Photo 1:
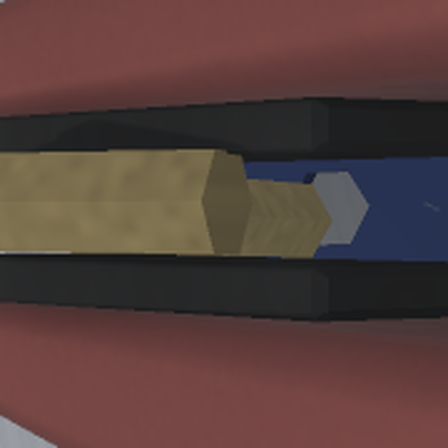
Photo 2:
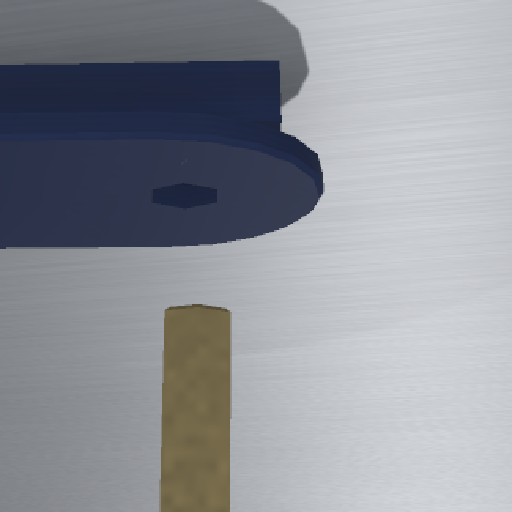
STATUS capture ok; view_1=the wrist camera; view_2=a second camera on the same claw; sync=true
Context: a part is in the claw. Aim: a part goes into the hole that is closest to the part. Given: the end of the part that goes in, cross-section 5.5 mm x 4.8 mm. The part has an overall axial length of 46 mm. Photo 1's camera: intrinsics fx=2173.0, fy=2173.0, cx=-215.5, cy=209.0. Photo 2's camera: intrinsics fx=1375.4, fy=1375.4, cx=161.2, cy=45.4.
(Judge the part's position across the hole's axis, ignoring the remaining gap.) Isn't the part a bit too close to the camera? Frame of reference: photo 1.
Yes
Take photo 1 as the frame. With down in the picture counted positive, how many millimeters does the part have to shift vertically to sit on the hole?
-0.9 mm
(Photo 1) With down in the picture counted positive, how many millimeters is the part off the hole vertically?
0.9 mm
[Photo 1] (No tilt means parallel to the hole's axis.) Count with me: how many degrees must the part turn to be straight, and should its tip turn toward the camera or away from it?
2 degrees, away from the camera.
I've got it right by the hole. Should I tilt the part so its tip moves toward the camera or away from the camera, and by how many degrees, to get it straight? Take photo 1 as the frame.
Tip away from the camera, 2°
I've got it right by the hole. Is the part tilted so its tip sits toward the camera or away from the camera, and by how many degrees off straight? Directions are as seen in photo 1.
Tip toward the camera, 2°
